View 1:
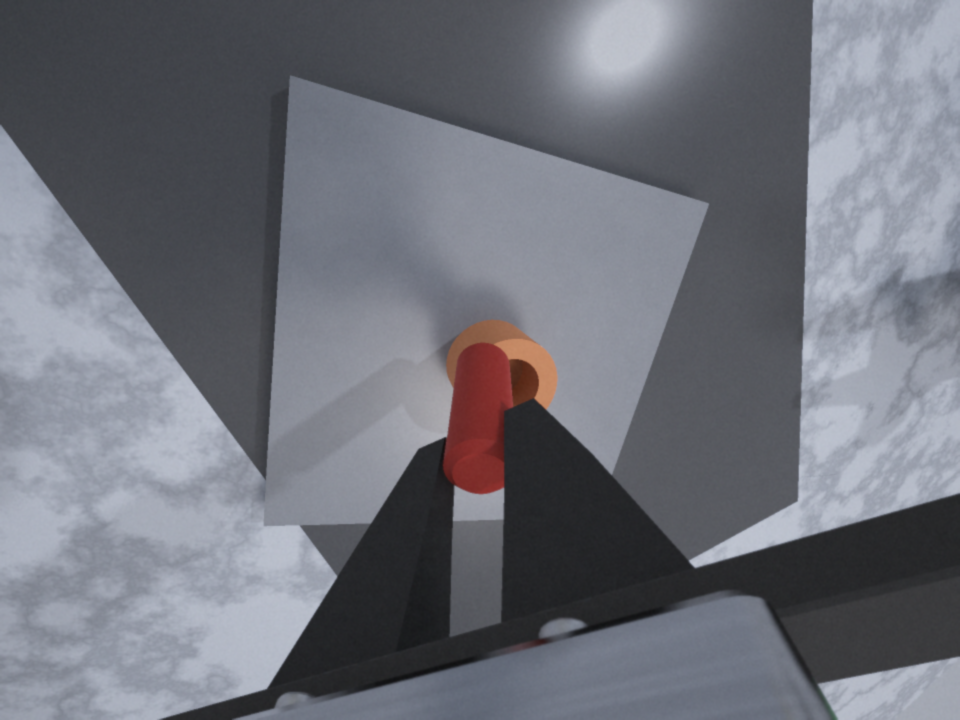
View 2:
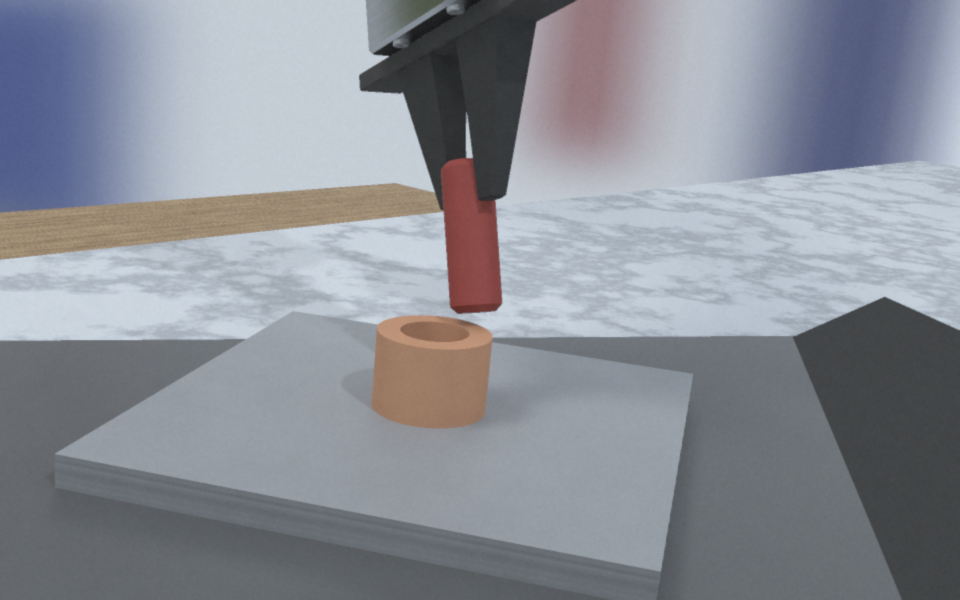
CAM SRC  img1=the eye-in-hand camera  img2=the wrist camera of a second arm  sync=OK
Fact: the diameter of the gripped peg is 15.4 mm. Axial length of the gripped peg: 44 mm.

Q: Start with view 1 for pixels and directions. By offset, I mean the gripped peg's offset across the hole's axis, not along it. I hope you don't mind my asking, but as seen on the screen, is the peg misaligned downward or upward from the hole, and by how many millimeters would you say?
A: Upward, 11.2 mm
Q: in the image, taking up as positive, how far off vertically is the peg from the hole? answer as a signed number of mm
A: +11.2 mm
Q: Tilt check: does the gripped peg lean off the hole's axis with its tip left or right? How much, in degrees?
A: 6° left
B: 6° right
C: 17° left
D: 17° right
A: D
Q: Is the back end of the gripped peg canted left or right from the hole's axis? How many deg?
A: Left, 17°
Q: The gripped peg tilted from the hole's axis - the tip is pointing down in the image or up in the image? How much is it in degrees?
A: Up, 9°
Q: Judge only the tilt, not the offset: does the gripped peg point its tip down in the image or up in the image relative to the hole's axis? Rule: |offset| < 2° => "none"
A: Up
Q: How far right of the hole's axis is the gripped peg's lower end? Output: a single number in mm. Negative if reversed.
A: -10.4
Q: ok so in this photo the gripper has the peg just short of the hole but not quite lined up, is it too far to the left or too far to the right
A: too far to the left
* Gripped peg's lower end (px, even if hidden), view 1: [483, 362]
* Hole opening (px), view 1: [510, 387]
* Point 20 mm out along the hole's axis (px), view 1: [535, 417]
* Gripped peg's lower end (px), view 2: [476, 312]
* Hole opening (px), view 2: [434, 331]
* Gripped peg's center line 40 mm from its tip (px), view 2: [467, 175]
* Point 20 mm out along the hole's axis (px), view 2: [440, 262]
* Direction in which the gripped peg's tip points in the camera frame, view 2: [0.07, 1.00, -0.03]
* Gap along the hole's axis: 3.9 mm
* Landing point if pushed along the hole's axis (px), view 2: [475, 325]
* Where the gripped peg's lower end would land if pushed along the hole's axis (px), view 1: [479, 358]
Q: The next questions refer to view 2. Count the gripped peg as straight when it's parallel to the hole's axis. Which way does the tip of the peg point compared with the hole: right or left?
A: Right
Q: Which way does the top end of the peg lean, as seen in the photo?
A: Left
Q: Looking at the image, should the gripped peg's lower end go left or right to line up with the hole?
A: Left
